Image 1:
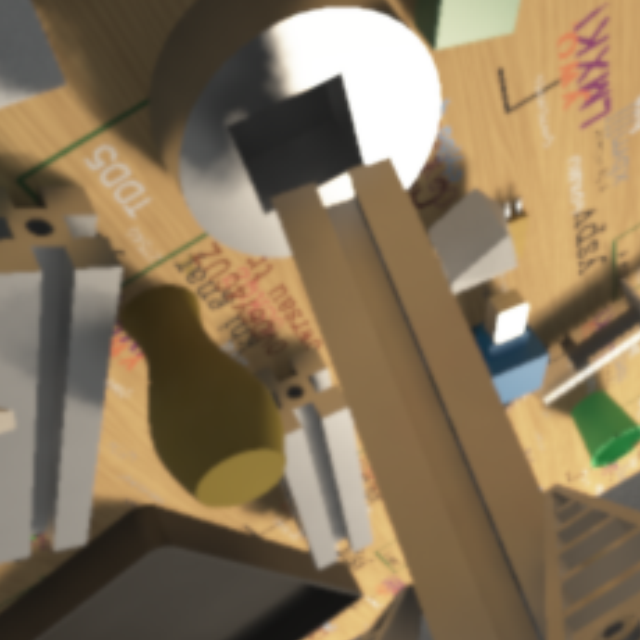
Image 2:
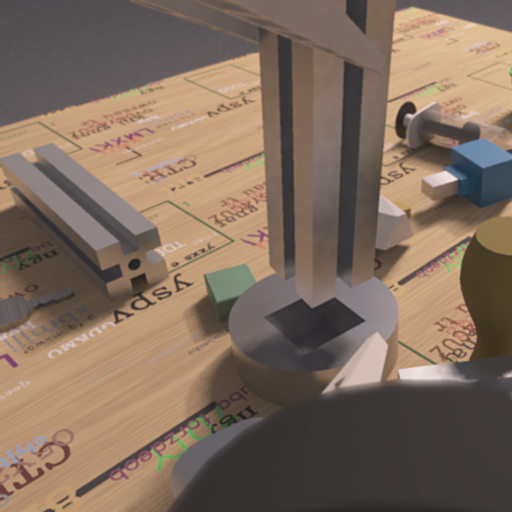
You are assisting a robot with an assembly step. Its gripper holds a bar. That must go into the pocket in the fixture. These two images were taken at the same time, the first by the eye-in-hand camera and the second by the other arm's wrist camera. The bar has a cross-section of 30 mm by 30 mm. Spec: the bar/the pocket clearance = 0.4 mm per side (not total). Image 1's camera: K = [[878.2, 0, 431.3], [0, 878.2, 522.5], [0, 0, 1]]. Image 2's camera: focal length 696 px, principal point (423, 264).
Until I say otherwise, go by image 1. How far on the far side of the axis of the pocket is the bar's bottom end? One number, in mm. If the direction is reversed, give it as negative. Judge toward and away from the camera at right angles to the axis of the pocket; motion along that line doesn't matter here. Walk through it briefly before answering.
Image 1: tip at (343, 220), pocket at (301, 147)
Image 2: tip at (321, 271), pocket at (314, 319)
Let g be the gap along the axis, d the offset away from image 1's camera, and s the offset to the right in image 1
s ≈ -0.9 mm
In image 1 it looks 19.2 mm out along the axis: 0.7 g + 0.71 d = 19.2
In image 2 it looks 4.5 mm across the axis (right is positive): 0.73 d - 0.68 s = 4.5
Solving: g = 22.0 mm, d = 5.3 mm
Answer: +5.3
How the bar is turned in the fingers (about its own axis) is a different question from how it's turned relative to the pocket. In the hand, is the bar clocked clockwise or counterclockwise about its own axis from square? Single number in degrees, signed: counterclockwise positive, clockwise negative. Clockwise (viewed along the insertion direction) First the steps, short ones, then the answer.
Across its tip, its midline runs from (287, 240) to (399, 199)
Square in the fingers, that would run from (294, 251) to (393, 186)
So it's rolled about 19° clockwise
Answer: -19
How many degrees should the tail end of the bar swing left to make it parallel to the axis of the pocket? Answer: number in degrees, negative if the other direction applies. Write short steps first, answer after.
Tip at (343, 220)
50 mm back along its center line: (408, 380)
If it were straight, that would be at (437, 368)
The difference has a component of 30.5 px left
At about 4.38 px/mm, that's 30.5 / 4.38 = 7.0 mm
Its tail end leans asin(7.0 / 50) = 8° that way, so its tip points right
Answer: -8
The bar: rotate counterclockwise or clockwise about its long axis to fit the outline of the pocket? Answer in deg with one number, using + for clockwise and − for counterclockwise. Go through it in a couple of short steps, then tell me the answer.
Across its tip, its midline runs from (287, 240) to (399, 199)
Matched to the pocket, that would run from (287, 240) to (399, 199)
So it's rolled about 0°
Answer: 0
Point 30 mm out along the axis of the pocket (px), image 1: (352, 227)
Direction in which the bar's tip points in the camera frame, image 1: [-0.34, -0.86, 0.38]
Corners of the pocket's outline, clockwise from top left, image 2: (263, 317), (322, 287), (366, 320), (305, 354)
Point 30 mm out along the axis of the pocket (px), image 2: (309, 260)
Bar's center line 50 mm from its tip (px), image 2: (323, 169)
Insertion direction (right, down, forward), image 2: [-0.01, 0.82, 0.58]
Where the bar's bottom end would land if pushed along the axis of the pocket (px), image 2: (324, 313)
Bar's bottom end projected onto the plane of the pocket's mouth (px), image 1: (307, 162)
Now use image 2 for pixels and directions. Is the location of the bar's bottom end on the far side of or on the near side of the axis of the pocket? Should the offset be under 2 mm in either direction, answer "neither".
Far side
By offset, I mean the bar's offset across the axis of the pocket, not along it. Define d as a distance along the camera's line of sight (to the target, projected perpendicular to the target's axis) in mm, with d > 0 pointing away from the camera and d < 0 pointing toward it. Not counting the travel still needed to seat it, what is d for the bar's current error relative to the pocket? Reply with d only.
3.1
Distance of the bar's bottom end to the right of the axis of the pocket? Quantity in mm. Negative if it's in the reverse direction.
+4.5
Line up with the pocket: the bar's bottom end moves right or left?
Left
